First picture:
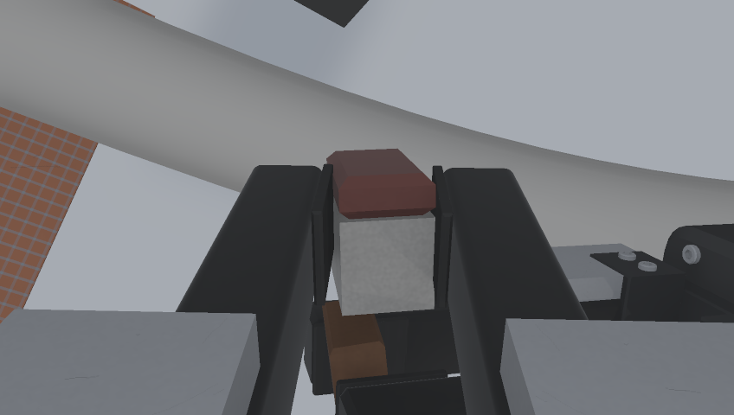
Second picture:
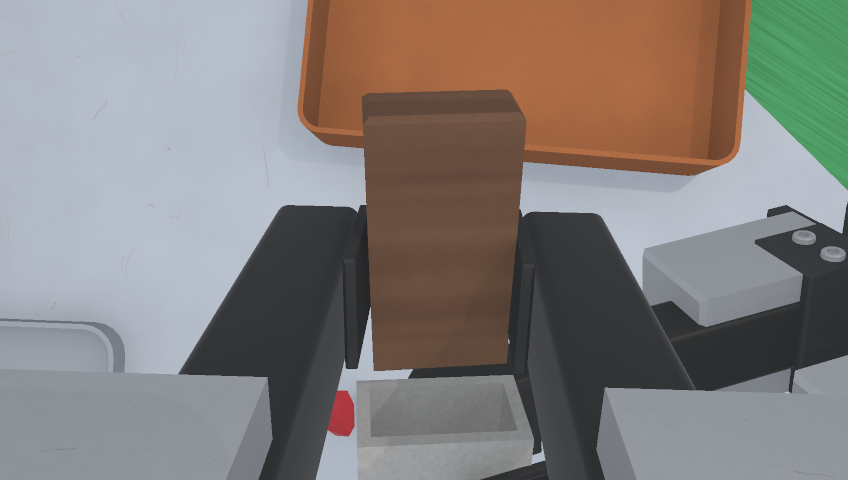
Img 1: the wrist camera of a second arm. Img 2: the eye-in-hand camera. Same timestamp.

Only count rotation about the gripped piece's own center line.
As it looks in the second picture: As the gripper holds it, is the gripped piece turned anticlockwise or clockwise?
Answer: anticlockwise
